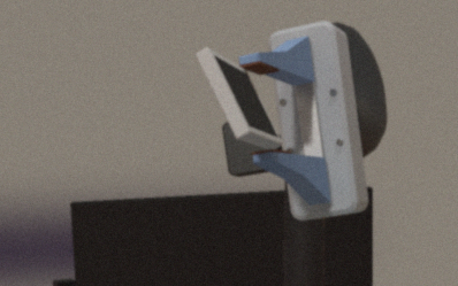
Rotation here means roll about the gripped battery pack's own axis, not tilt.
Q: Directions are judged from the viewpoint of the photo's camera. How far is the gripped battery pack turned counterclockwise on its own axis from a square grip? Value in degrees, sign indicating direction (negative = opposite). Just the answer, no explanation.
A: +19
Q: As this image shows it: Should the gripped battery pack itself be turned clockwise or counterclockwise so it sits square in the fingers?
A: clockwise
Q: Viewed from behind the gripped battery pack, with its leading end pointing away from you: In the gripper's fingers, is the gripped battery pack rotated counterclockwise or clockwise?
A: clockwise
